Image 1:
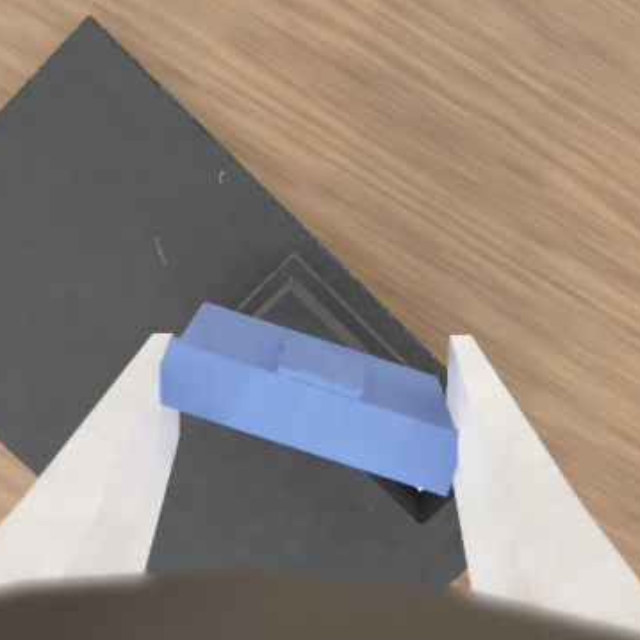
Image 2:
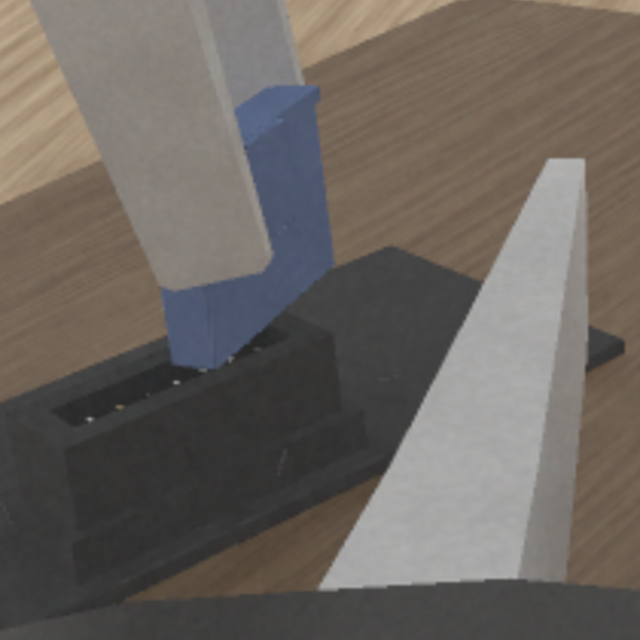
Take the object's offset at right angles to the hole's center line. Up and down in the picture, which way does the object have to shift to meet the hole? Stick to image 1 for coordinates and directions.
Down
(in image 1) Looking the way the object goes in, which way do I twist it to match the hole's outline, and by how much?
Clockwise, 27°
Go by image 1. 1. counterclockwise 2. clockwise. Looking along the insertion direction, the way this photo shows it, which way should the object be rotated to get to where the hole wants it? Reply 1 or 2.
2
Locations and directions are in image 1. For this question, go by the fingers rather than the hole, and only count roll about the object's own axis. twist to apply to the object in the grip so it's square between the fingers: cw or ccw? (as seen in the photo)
ccw
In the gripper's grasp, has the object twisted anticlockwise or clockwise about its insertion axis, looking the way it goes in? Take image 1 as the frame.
Clockwise
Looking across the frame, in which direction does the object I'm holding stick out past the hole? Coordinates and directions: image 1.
To the left.
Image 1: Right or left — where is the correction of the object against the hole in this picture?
Right
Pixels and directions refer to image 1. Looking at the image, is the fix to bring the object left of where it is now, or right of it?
The fix is to bring it right.
